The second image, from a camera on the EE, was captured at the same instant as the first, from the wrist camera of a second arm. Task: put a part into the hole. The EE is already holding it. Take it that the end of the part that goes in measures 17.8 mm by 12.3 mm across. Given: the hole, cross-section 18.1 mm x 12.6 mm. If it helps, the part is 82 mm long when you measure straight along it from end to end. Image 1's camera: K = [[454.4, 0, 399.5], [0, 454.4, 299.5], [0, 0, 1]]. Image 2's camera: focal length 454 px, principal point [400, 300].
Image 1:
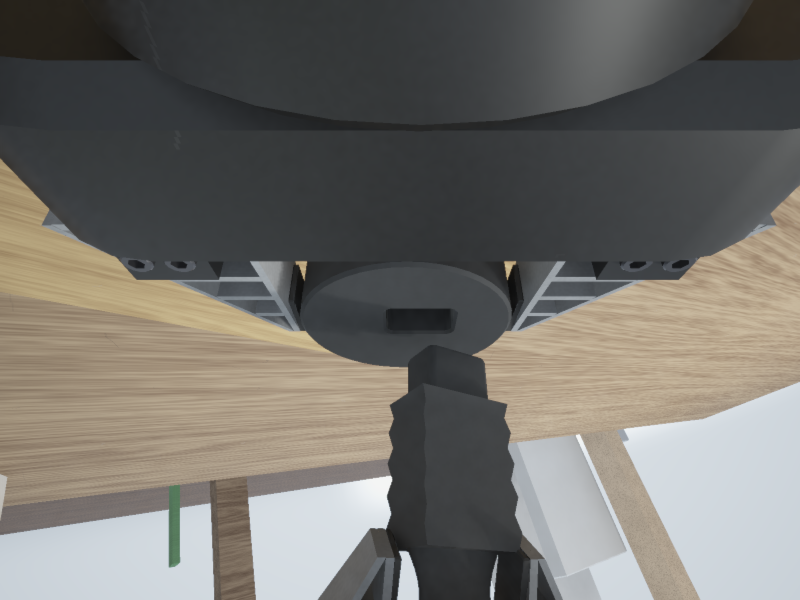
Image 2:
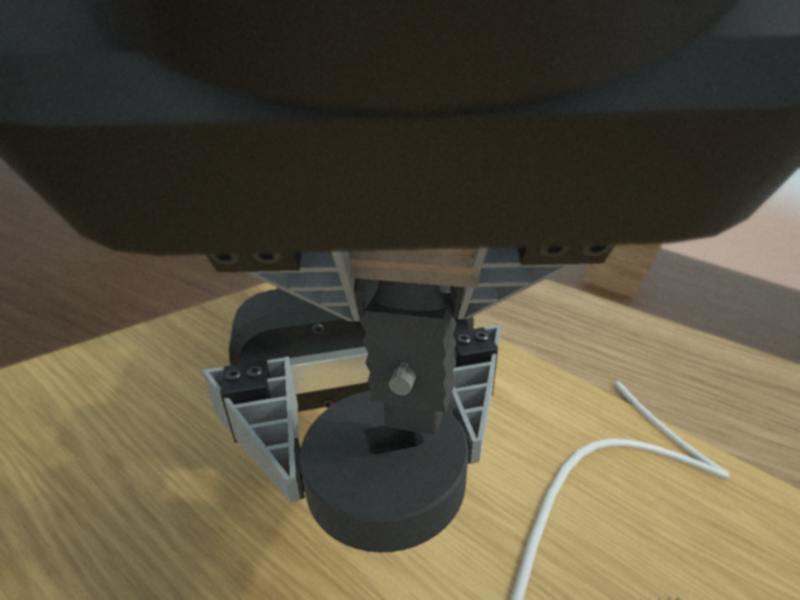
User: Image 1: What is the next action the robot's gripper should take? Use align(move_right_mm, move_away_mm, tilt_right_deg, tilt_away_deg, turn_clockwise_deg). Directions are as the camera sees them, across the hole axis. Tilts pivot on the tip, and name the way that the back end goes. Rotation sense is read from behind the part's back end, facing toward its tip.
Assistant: align(-6.6, -4.1, 1, 2, -29)
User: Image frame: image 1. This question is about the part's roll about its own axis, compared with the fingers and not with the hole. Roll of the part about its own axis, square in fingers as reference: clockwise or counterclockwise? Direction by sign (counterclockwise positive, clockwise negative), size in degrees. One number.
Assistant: -17
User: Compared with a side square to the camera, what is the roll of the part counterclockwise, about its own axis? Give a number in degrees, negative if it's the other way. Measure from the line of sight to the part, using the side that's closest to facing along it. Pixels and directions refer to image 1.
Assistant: -35
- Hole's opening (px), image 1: [419, 321]
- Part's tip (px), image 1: [446, 360]
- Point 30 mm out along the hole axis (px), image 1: [422, 433]
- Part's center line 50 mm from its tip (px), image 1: [455, 581]
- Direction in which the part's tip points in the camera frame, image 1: [0.02, -0.83, 0.55]
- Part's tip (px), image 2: [414, 418]
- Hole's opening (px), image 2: [393, 435]
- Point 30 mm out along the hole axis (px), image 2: [390, 367]
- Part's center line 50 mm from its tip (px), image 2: [408, 284]
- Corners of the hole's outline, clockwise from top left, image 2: [364, 427], [413, 418], [422, 443], [370, 454]
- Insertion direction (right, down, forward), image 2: [0.02, 0.87, 0.50]
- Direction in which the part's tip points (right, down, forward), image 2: [0.05, 0.88, 0.47]
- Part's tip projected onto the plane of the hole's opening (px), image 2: [414, 439]
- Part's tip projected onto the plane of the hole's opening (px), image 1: [444, 328]
